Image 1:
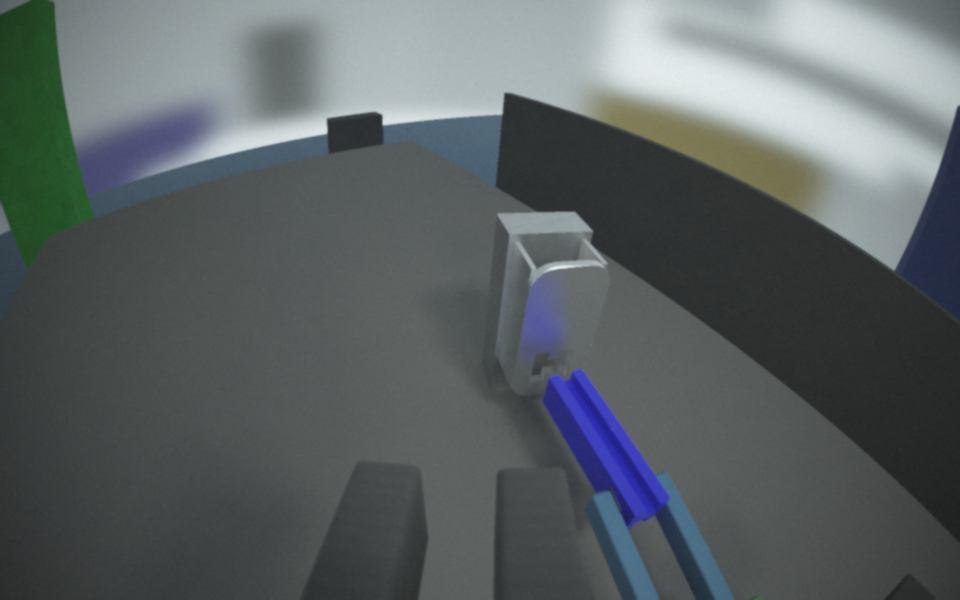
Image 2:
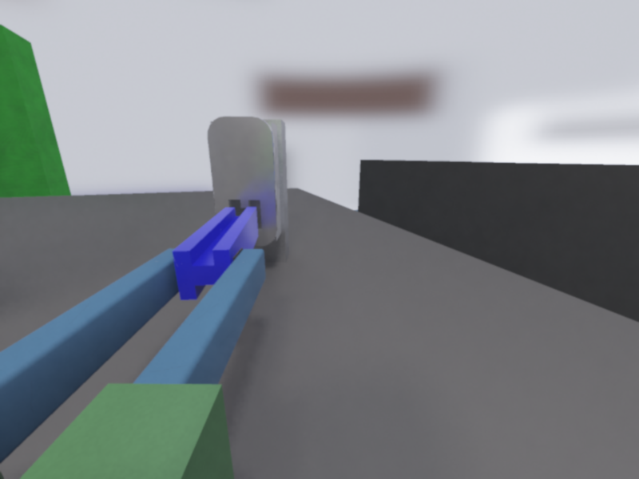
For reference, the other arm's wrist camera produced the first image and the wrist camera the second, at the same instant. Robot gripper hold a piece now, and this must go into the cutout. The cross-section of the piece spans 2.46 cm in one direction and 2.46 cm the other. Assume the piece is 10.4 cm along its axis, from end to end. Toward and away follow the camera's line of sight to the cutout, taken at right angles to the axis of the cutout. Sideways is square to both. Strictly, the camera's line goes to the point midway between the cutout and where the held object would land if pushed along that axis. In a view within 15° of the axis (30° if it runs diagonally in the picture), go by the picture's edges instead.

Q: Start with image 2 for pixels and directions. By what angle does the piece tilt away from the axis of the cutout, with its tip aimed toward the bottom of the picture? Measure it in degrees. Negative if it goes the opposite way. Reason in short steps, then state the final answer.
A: Tip at (242, 222)
50 mm back along its center line: (229, 240)
If it were straight, that would be at (220, 239)
The difference has a component of 0.6 px toward the bottom of the picture
At about 1.47 px/mm, that's 0.6 / 1.47 = 0.4 mm
Its tail end leans asin(0.4 / 50) = 0° that way
So: 0

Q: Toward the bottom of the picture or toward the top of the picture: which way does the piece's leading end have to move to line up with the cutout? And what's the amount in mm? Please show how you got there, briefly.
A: Tip at (242, 222), cutout at (245, 215)
Gap along the axis ≈ 16.9 mm
Pushed straight in, it lands at (247, 217)
Its miss has a component of 2.4 px toward the bottom of the picture
Scale that way ≈ 1.11 px/mm
Offset = 2.4 / 1.11 = 2.2 mm
So: Up, 2.2 mm

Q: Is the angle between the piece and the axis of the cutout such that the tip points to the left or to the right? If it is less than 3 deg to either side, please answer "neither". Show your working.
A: Tip at (242, 222)
50 mm back along its center line: (229, 240)
If it were straight, that would be at (220, 239)
The difference has a component of 8.4 px to the right
At about 1.53 px/mm, that's 8.4 / 1.53 = 5.5 mm
Its tail end leans asin(5.5 / 50) = 6° that way, so its tip points to the left
So: Left
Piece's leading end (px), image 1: (561, 385)
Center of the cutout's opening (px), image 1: (551, 365)
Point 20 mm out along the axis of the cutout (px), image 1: (561, 387)
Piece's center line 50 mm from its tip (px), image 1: (599, 443)
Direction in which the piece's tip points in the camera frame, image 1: [-0.34, -0.59, 0.73]
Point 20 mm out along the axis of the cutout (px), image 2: (238, 220)
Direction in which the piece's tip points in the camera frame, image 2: [-0.11, -0.30, 0.95]
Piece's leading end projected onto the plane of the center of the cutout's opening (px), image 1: (552, 367)

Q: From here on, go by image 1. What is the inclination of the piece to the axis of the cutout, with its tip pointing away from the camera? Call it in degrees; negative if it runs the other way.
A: -3

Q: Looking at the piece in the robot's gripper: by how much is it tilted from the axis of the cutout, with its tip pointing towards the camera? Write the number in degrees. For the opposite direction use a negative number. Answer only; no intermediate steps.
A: 3
